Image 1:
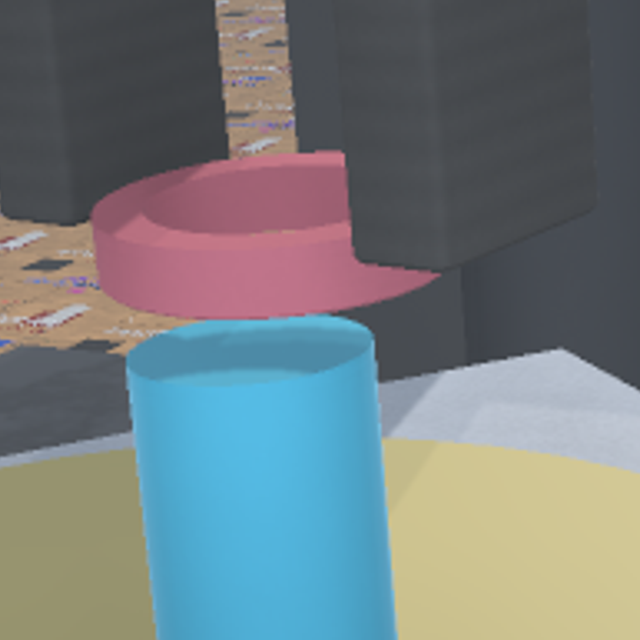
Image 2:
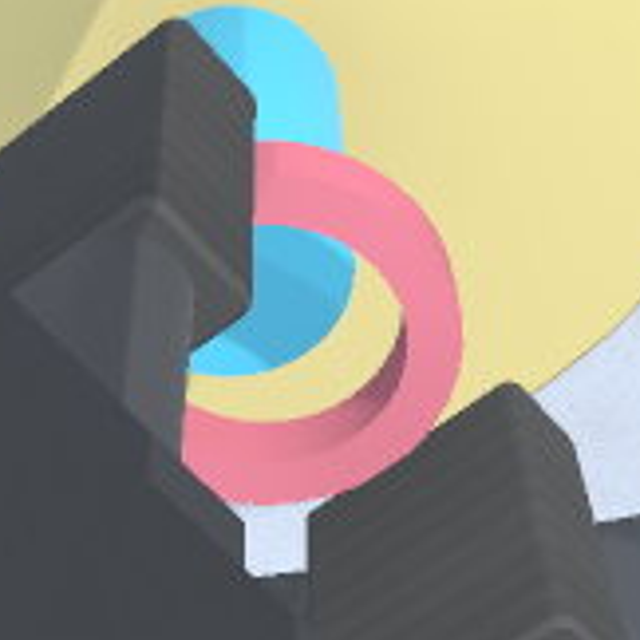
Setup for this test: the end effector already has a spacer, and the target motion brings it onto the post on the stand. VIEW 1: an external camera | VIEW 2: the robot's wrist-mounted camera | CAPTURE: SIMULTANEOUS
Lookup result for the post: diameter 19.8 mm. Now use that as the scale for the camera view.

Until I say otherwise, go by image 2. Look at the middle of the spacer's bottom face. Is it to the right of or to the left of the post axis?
right
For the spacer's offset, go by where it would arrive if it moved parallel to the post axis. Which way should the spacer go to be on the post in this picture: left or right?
left
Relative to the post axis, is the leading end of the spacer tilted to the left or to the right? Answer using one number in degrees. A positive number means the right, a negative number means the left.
0
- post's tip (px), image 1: [249, 348]
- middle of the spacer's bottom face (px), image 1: [278, 265]
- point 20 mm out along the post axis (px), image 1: [225, 97]
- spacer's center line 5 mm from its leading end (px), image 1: [272, 203]
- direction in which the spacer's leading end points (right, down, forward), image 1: [0.08, 0.93, 0.35]
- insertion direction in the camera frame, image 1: [0.09, 0.94, 0.33]
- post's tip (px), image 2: [226, 268]
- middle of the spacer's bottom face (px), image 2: [264, 309]
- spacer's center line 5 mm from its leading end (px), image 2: [264, 345]
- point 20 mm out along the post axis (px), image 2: [220, 407]
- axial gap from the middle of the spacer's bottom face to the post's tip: 6 mm
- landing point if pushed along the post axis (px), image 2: [264, 269]
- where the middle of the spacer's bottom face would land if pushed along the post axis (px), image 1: [285, 343]
